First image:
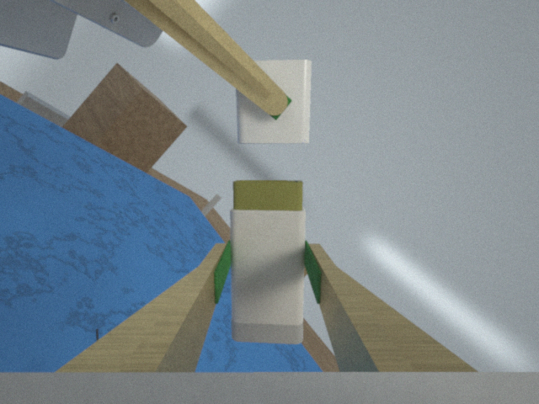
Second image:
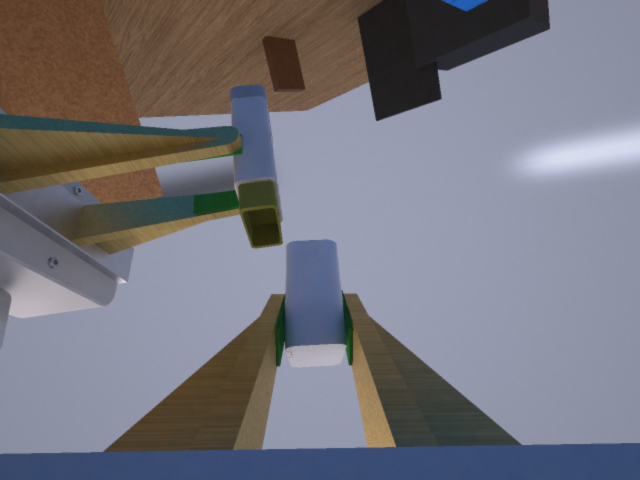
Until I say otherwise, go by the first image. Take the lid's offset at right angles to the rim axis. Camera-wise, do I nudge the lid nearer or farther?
nearer

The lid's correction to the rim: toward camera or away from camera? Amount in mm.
Toward camera, 16 mm.

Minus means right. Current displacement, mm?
-2 mm

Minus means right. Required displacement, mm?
2 mm

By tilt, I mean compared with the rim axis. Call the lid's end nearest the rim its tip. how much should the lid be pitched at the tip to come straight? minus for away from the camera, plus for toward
+7°

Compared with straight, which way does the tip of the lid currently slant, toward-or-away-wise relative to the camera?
Away from the camera

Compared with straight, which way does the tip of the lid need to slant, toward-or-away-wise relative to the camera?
Toward the camera
